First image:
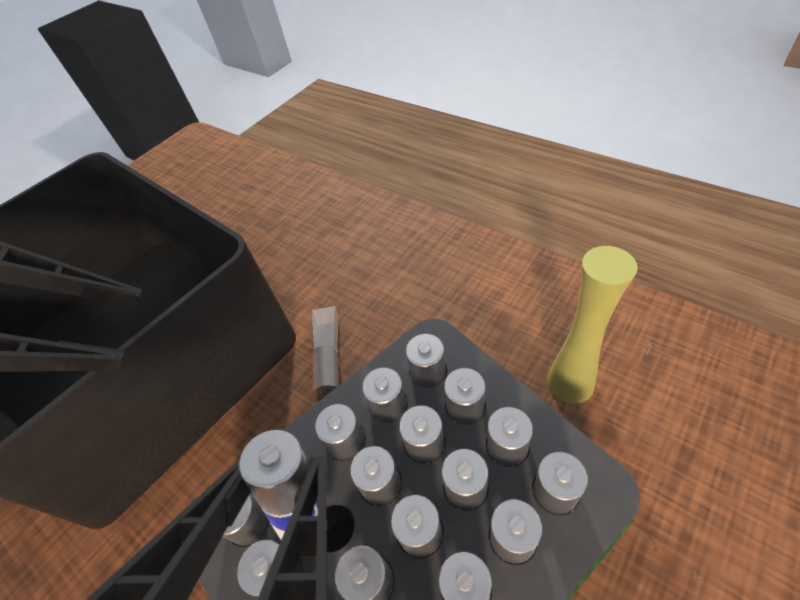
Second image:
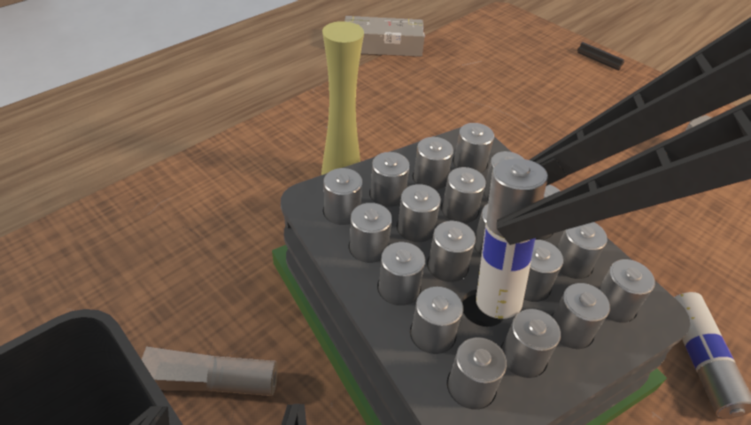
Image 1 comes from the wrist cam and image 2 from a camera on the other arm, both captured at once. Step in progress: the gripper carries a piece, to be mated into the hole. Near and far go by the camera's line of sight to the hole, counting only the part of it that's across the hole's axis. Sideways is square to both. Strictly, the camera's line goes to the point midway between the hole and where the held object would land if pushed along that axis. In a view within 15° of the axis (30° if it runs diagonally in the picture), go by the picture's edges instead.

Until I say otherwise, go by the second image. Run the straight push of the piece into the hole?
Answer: No. Swing the piece's tail end 7 deg right and 5 deg to the near side, pivoting on its tip. Move the piece 4 mm left and 5 mm to the far side. Then push it straight in.
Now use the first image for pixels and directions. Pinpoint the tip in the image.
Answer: (304, 528)
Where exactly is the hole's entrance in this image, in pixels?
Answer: (331, 526)
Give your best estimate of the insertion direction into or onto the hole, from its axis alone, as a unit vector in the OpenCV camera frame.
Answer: [0.12, 0.61, 0.78]
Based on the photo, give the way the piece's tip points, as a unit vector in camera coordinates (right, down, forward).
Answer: [0.00, 0.69, 0.72]
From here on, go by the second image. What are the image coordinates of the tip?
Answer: (498, 302)
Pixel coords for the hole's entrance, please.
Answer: (483, 307)
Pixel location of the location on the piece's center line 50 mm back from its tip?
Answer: (520, 172)
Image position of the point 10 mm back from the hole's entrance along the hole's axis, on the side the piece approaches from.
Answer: (489, 290)
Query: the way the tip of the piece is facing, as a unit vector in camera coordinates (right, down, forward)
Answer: [0.03, 0.78, 0.62]
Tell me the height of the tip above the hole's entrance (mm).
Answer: 12 mm
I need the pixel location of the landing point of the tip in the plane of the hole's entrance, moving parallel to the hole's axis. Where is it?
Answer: (491, 322)
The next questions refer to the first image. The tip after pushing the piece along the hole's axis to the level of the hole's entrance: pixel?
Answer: (314, 536)
